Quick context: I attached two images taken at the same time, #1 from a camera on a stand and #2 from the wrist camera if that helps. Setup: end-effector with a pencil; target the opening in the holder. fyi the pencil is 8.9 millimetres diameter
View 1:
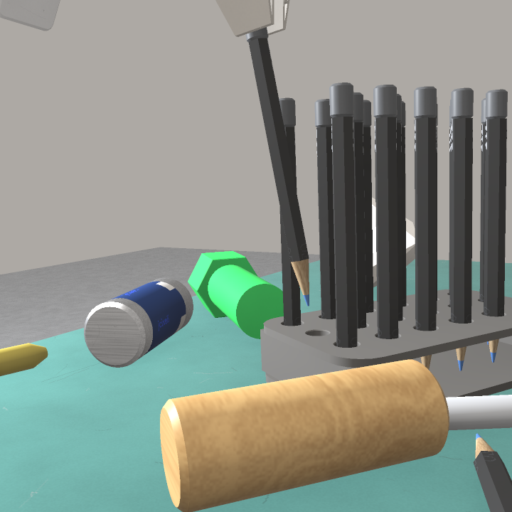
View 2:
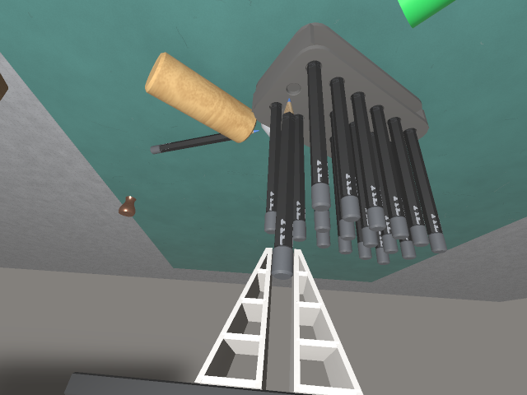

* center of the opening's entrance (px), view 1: [317, 332]
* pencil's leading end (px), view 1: [308, 305]
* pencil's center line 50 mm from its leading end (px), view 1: [286, 188]
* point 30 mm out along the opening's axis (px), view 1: [315, 262]
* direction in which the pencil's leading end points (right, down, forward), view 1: [0.19, 0.98, 0.08]
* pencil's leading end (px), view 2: [289, 98]
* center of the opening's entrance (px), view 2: [293, 89]
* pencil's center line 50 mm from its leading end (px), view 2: [287, 151]
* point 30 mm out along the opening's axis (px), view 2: [293, 122]
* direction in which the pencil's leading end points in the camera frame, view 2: [0.08, -0.80, 0.60]
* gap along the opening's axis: 12.1 mm
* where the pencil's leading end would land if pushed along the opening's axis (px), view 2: [289, 86]
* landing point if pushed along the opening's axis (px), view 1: [309, 334]
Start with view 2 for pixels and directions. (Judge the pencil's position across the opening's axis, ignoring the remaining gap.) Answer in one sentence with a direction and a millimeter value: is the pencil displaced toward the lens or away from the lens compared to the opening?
It is displaced 2.8 mm toward the lens.
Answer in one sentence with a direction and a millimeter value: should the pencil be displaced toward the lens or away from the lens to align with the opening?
It should be displaced 2.8 mm away from the lens.
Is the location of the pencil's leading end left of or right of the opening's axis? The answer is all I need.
left
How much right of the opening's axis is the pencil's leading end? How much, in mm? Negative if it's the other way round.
-2.9
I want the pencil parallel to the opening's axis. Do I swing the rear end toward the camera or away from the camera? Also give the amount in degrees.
away, 9°
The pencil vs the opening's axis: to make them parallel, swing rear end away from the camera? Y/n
yes
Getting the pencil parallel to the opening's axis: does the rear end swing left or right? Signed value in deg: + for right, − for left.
+1
